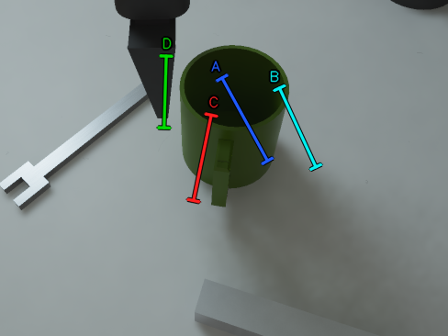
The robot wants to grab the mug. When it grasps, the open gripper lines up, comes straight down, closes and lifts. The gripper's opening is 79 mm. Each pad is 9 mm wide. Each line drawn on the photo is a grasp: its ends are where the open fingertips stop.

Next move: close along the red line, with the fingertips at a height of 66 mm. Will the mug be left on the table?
No
